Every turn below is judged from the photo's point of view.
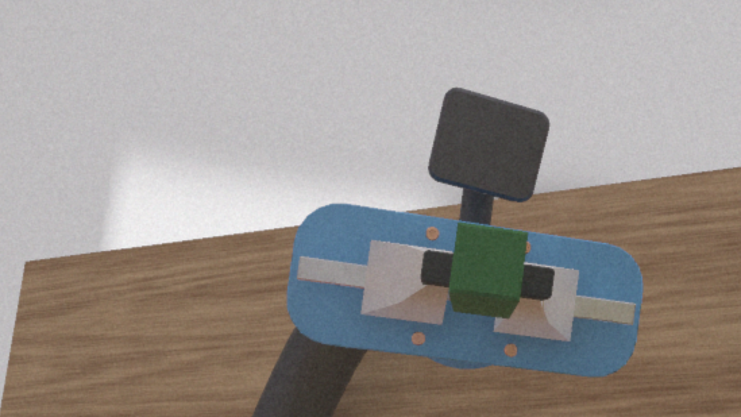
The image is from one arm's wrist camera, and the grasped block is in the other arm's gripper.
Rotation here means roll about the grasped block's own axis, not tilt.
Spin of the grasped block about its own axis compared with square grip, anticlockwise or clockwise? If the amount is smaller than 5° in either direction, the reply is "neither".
neither
